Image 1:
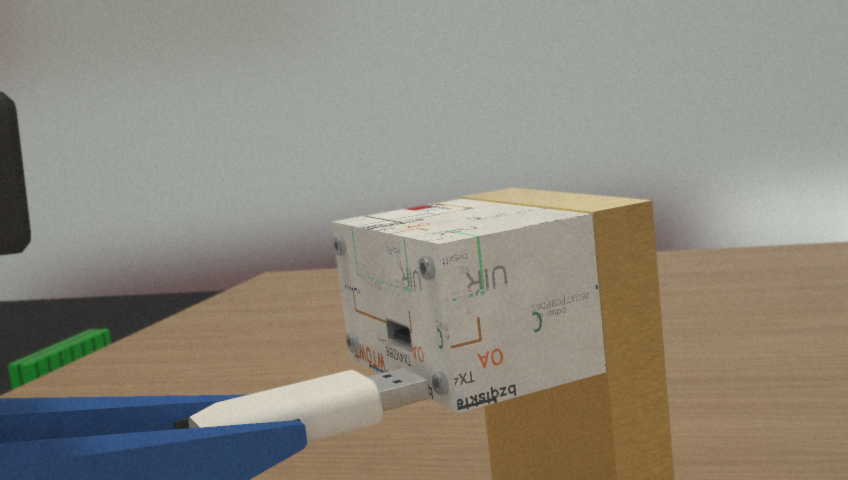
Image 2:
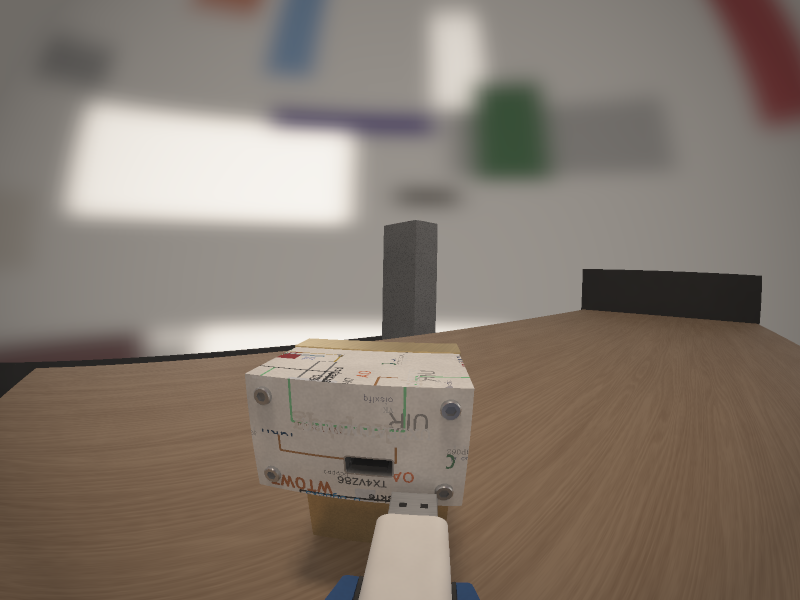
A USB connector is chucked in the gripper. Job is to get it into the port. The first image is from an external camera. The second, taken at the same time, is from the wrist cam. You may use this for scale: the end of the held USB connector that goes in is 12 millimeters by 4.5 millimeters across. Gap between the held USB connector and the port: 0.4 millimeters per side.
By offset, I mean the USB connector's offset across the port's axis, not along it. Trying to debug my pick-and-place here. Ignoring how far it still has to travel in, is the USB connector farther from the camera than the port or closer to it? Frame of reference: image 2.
Farther
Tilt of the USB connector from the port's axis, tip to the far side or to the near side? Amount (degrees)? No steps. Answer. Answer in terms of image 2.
0°
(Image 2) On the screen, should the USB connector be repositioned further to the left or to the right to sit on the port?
It should be repositioned further to the left.
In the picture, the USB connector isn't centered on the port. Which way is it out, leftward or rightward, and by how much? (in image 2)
Rightward, 13.4 mm
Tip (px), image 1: (417, 382)
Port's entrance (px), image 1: (399, 334)
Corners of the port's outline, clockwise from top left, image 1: (386, 319), (409, 328), (412, 350), (388, 340)
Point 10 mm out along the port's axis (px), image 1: (359, 343)
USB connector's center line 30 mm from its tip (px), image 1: (287, 416)
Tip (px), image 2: (414, 498)
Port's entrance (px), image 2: (368, 466)
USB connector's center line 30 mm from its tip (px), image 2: (407, 584)
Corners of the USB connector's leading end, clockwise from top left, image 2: (391, 491), (437, 493), (435, 506), (391, 503)
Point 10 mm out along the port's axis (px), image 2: (361, 487)
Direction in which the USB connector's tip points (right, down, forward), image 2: [0.08, -0.06, 1.00]
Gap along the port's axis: 2.5 mm
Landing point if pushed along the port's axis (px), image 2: (414, 493)
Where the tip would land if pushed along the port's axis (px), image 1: (427, 380)
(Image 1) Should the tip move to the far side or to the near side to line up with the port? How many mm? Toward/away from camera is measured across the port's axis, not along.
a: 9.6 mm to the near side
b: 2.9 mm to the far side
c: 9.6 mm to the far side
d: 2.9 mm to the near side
c
